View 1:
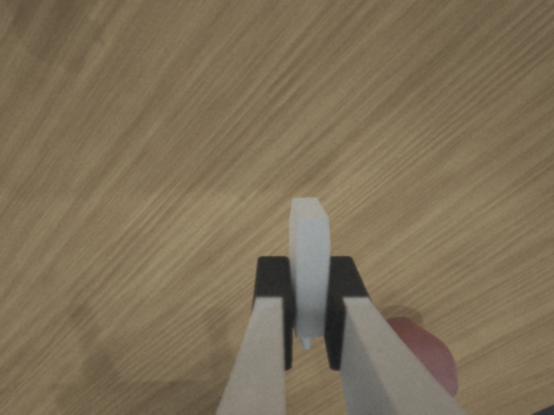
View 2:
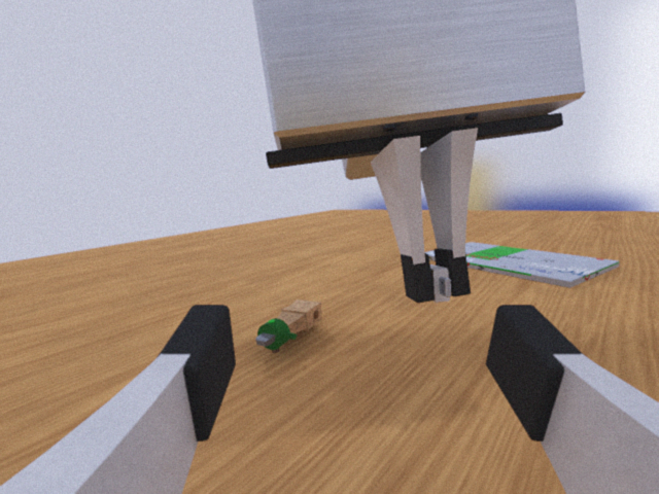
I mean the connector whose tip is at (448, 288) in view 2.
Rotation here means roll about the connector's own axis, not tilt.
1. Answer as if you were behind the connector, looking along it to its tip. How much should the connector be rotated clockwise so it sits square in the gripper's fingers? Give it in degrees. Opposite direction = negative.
4
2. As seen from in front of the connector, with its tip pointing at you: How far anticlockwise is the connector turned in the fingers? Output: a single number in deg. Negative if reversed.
-4
